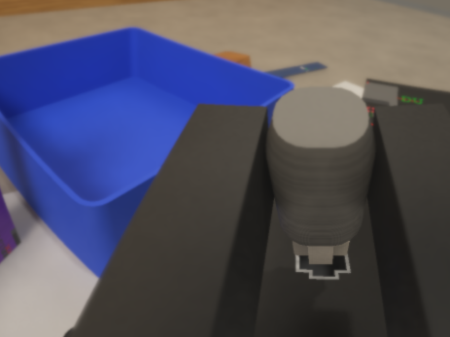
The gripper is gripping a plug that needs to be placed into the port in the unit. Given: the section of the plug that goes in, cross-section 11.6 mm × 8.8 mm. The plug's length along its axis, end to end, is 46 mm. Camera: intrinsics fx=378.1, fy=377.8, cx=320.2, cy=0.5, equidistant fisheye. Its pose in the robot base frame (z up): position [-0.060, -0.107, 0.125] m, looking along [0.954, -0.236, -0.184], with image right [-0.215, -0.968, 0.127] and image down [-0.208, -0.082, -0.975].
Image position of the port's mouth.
(322, 260)
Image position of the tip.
(320, 243)
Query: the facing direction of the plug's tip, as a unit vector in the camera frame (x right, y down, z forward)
[0.00, 0.85, 0.53]
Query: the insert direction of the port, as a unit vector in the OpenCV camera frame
[-0.13, 0.97, 0.18]
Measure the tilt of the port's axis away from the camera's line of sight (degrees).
40.6
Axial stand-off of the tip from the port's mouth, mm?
15 mm
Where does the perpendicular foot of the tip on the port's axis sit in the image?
(330, 222)
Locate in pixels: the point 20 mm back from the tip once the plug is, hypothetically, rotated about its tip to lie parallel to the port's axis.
(333, 177)
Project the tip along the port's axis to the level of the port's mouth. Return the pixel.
(312, 280)
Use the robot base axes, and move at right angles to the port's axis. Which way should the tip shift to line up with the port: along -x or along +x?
+x
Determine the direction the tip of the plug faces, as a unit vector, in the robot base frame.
[0.32, -0.19, -0.93]
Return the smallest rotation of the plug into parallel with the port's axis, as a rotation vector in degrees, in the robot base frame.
[11, 19, 0]
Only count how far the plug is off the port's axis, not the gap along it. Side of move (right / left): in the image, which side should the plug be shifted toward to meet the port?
Right
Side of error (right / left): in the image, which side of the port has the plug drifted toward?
Left
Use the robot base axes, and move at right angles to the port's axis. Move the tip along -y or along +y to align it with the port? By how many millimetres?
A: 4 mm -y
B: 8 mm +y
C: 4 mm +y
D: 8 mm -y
A
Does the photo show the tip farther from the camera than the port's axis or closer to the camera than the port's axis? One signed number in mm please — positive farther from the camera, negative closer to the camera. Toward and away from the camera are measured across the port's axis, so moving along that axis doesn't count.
-8
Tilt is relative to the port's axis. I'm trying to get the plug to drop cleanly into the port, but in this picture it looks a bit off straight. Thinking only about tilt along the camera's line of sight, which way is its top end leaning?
Toward the camera
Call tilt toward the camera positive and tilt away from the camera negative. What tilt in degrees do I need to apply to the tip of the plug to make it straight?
+21.9°
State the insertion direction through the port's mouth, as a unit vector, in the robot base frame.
[0.00, 0.00, -1.00]
